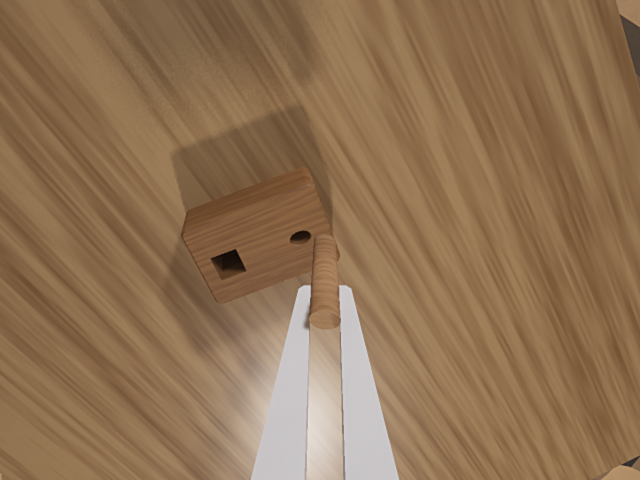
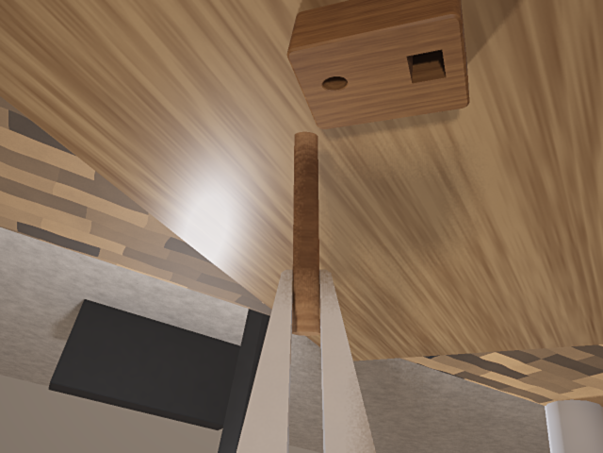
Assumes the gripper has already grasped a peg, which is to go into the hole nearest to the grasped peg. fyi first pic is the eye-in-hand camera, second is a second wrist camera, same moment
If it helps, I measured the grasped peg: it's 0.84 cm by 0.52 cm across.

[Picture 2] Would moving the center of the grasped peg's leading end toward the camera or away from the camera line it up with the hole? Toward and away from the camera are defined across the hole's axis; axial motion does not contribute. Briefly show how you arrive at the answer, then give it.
Picture 2: tip at [306, 136], hole at [334, 83]
Picture 1: tip at [324, 240], hole at [300, 238]
Let g be the gap along the axis, d the offset away from picture 2's camera, and s the offset to the right in picture 2
s ≈ -7.0 mm
In picture 2 it looks 19.0 mm out along the axis: 0.65 g + 0.76 d + 0.02 s = 19.0
In picture 1 it looks 2.9 mm out along the axis: 0.44 g - 0.87 d - 0.24 s = 2.9
Solving: g = 19.5 mm, d = 8.5 mm
So: toward
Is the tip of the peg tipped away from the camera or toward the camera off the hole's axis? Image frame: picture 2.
toward
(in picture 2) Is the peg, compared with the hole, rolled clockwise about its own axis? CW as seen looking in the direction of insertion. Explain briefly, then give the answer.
Across its tip, its midline runs from [294, 135] to [317, 137]
Matched to the hole, that would run from [295, 138] to [317, 133]
So it's rolled about 27° clockwise
So: yes
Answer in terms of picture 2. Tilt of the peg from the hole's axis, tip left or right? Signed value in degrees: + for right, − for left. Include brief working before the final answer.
Tip at [306, 136]
50 mm back along its center line: [306, 269]
If it were straight, that would be at [283, 256]
The difference has a component of 23.9 px right
At about 3.27 px/mm, that's 23.9 / 3.27 = 7.3 mm
Its rear end leans asin(7.3 / 50) = 8° that way, so its tip points left
So: -8
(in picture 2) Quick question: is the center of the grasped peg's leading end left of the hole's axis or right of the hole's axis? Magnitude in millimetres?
7.0 mm left
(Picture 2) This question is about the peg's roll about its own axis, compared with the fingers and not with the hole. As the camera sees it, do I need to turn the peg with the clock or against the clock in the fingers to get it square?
against
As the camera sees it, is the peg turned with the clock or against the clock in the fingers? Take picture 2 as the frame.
with
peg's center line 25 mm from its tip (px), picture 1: [324, 262]
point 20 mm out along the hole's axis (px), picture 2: [328, 123]
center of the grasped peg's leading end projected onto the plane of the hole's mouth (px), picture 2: [313, 98]
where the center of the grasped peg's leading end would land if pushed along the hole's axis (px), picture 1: [318, 220]
